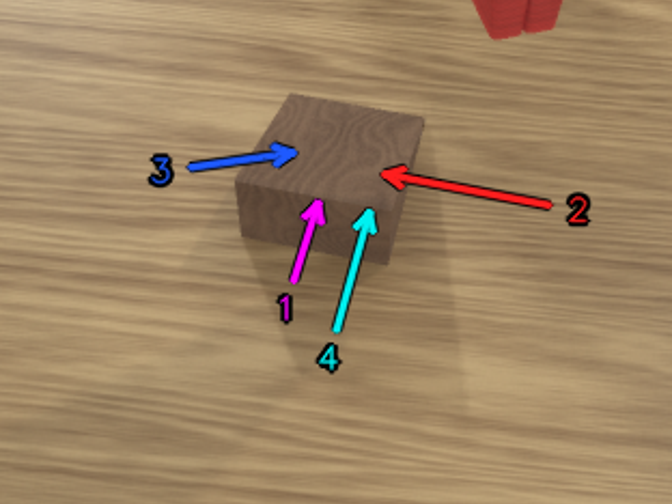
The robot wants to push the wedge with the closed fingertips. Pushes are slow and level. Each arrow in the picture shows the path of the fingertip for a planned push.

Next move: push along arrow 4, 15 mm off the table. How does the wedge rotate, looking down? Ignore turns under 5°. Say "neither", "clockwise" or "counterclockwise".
counterclockwise

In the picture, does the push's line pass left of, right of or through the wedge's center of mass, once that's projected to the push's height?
Right of it

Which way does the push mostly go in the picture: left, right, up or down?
up
